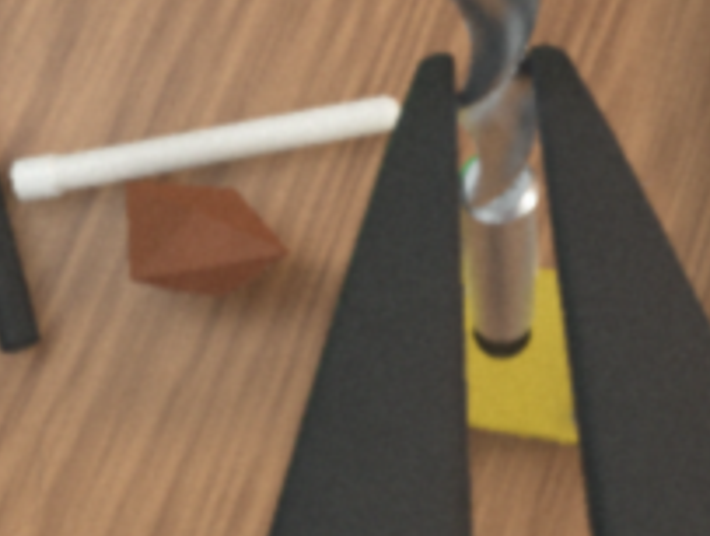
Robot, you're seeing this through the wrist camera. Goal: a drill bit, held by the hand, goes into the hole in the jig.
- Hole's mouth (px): (501, 329)
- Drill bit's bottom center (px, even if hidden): (502, 312)
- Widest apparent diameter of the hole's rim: 62 px
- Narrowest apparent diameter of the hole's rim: 60 px
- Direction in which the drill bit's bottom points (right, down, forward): [0.06, 0.53, 0.85]
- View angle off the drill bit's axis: 20 degrees
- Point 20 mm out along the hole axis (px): (501, 320)
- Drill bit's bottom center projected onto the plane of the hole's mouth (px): (503, 329)
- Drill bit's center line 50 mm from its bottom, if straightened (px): (500, 278)
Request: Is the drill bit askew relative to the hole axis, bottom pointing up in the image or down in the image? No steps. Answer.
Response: Down
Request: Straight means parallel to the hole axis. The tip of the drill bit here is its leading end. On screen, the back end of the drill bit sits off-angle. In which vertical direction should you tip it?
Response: Down
